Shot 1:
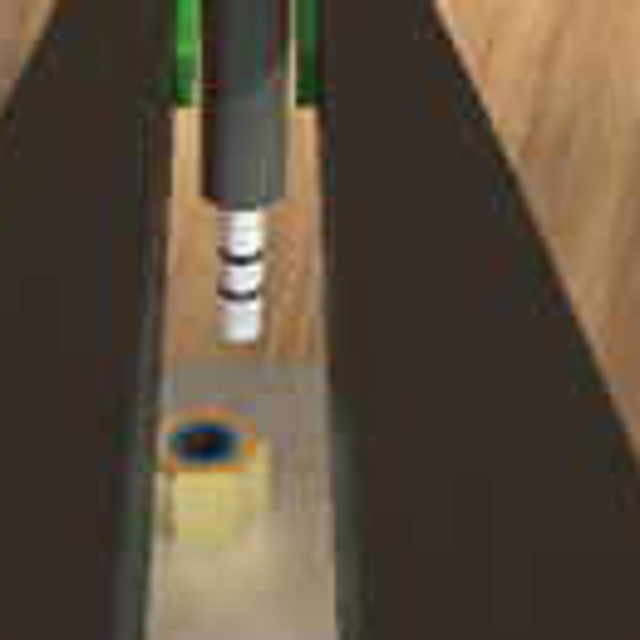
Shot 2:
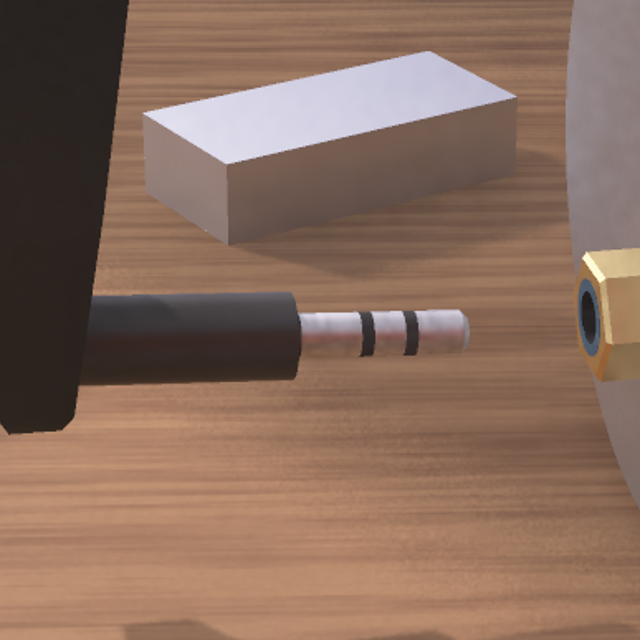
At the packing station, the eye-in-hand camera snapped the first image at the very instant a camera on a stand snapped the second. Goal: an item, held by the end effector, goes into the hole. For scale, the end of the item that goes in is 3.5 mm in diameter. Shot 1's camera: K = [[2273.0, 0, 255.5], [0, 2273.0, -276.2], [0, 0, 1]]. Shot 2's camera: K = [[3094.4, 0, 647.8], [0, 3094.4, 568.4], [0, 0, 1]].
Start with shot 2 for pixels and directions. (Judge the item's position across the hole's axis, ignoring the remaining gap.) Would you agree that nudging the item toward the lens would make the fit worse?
No

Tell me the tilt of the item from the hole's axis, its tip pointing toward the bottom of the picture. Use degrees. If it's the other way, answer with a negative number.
+4

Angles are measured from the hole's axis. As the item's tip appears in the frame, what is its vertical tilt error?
Tip tilted down
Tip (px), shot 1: (239, 331)
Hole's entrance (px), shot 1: (204, 442)
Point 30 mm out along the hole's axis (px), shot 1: (200, 116)
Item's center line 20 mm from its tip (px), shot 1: (243, 120)
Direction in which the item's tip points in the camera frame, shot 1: [-0.02, 0.92, 0.39]
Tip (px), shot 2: (465, 331)
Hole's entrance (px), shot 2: (589, 317)
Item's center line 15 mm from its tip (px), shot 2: (278, 336)
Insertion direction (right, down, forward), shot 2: [0.95, -0.11, 0.28]
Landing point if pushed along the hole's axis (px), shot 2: (578, 321)
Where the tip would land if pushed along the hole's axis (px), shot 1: (239, 428)

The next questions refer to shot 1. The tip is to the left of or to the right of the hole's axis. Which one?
Right

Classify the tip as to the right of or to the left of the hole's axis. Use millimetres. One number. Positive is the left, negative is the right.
-3
